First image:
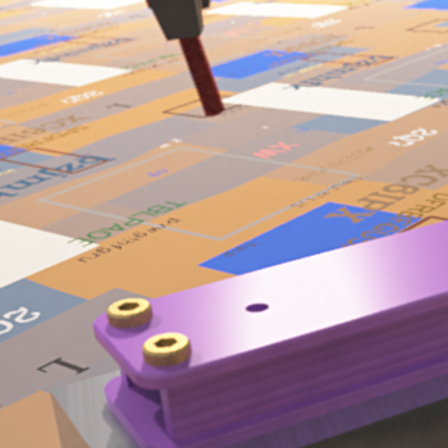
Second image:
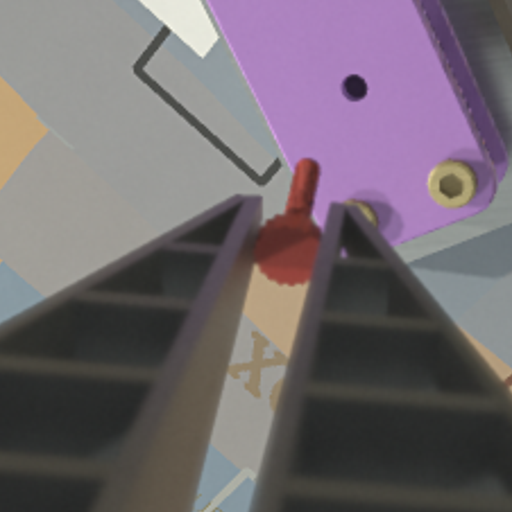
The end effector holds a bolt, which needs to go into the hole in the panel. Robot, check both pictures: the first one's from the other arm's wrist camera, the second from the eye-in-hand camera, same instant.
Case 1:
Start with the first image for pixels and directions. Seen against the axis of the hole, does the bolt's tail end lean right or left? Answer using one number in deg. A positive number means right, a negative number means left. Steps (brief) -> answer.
Tip at (215, 112)
10 mm back along its center line: (190, 42)
If it were straight, that would be at (206, 36)
The difference has a component of 16.5 px left
At about 7.69 px/mm, that's 16.5 / 7.69 = 2.1 mm
Its tail end leans asin(2.1 / 10) = 12° that way, so its tip points right
So: -12
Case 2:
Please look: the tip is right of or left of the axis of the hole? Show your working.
Tip at (215, 112), hole at (257, 307)
Gap along the axis ≈ 30.0 mm
Pushed straight in, it lands at (238, 314)
Its miss has a component of 19.5 px left
Scale that way ≈ 6.78 px/mm
Offset = 19.5 / 6.78 = 2.9 mm
So: left
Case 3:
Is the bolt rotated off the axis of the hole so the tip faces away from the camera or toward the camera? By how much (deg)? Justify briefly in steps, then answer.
If it were straight, the bolt would be seen about 77° from end-on
It's seen about 69° from end-on
Its tail end leans 77 - 69 = 8° toward the camera, so its tip points away from the camera
So: away, 8°
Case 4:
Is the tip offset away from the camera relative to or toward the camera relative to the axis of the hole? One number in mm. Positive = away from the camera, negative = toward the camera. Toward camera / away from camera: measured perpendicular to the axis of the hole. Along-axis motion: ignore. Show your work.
The first image: tip at (215, 112), hole at (257, 307)
The second image: tip at (308, 168), hole at (354, 88)
Let g be the gap along the axis, d the offset away from the first image's camera, and s the offset to the right in the first image
s ≈ -2.9 mm
In the first image it looks 26.8 mm out along the axis: 0.92 g + 0.4 d = 26.8
In the second image it looks 3.4 mm across the axis (down is positive): -0.62 d - 0.78 s = 3.4
Solving: g = 29.9 mm, d = -1.8 mm
So: -1.8
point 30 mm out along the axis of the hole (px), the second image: (290, 143)
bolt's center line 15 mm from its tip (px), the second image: (293, 236)
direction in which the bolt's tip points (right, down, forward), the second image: [0.05, -0.56, 0.83]
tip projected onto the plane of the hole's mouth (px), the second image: (369, 109)
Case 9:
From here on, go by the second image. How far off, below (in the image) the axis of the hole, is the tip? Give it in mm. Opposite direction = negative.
2.8
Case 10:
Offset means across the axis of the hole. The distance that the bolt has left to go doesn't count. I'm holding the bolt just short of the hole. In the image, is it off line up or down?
down
